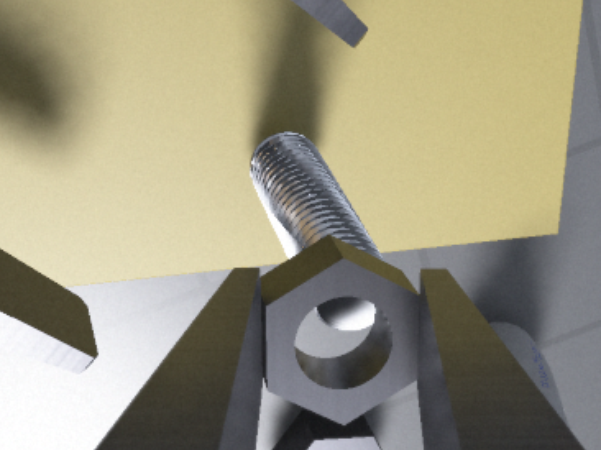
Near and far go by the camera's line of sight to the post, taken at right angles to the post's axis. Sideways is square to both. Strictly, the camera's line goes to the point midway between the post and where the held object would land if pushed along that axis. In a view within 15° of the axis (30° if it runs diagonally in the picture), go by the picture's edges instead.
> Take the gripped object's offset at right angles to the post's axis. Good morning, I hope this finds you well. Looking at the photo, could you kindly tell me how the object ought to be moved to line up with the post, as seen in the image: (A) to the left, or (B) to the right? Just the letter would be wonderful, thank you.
B

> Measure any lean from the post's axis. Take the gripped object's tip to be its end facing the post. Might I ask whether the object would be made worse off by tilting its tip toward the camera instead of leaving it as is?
No

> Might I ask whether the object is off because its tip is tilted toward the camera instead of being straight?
No
